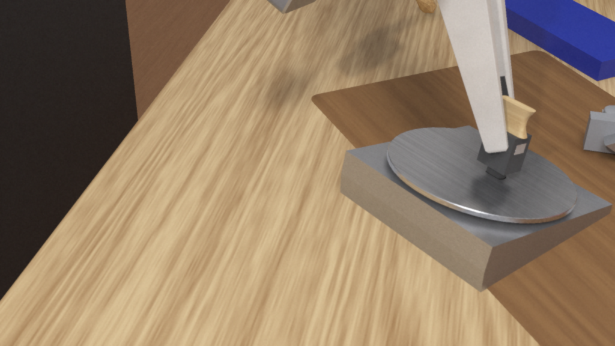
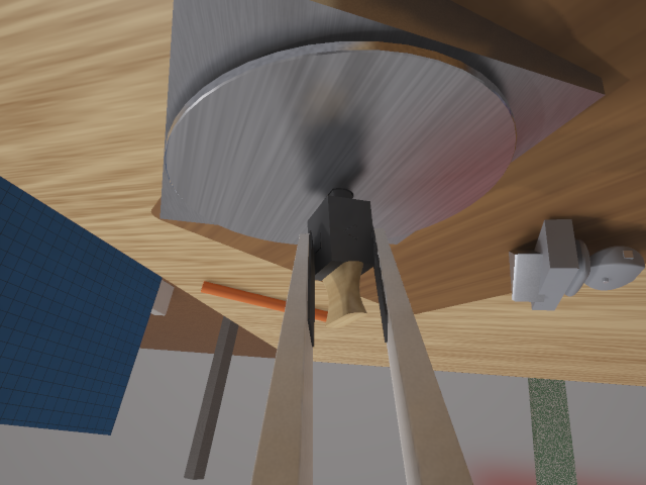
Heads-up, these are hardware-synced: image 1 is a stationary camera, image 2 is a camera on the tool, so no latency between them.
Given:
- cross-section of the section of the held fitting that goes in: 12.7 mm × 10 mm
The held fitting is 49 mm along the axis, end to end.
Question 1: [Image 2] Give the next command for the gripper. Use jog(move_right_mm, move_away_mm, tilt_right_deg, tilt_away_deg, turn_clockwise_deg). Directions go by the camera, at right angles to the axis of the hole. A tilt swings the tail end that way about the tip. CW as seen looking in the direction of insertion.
jog(0.2, 0.1, 0, 0, 0)
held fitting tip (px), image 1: (495, 174)
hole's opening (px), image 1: (495, 174)
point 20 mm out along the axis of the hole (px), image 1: (504, 146)
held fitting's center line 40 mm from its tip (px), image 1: (513, 117)
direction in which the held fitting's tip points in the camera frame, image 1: [-0.18, 0.88, 0.44]
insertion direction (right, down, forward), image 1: [-0.17, 0.88, 0.45]
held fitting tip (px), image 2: (336, 196)
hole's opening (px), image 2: (336, 196)
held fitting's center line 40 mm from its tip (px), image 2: (343, 295)
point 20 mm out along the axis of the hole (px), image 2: (340, 243)
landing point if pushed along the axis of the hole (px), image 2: (336, 196)
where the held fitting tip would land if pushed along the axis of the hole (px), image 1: (495, 174)
